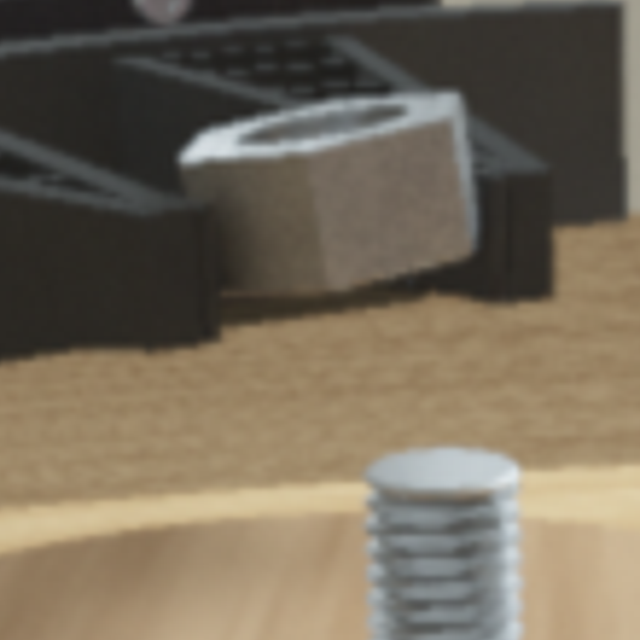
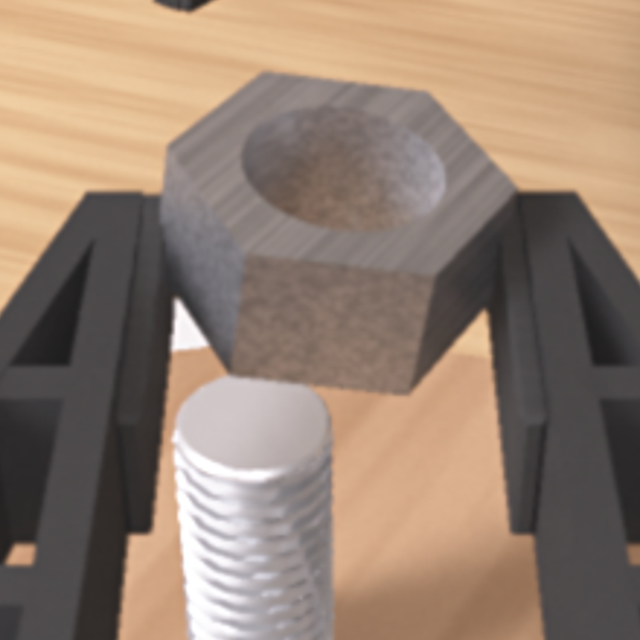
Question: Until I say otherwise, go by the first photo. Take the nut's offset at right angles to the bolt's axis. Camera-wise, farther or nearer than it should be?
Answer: Farther

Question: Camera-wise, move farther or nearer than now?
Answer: Nearer

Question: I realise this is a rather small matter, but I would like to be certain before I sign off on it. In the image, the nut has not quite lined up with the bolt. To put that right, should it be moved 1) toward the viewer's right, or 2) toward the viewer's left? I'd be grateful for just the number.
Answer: 1

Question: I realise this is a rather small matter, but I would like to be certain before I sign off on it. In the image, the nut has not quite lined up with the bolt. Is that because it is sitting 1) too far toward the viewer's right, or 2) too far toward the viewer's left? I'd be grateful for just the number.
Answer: 2

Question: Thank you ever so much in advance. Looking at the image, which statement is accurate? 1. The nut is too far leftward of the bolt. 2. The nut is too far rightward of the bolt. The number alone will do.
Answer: 1

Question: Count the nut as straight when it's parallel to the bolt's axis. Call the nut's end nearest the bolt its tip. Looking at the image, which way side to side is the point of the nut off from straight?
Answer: Right

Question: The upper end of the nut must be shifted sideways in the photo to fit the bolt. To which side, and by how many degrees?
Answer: Right, 8.0°
